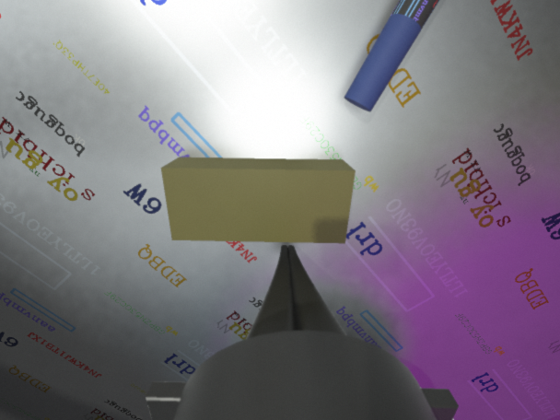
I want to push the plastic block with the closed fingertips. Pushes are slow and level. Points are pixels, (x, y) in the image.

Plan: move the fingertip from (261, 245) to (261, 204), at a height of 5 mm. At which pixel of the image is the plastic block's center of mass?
(259, 198)

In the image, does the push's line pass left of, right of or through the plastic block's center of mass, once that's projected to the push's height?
Through it

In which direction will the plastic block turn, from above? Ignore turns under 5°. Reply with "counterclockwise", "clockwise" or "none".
none
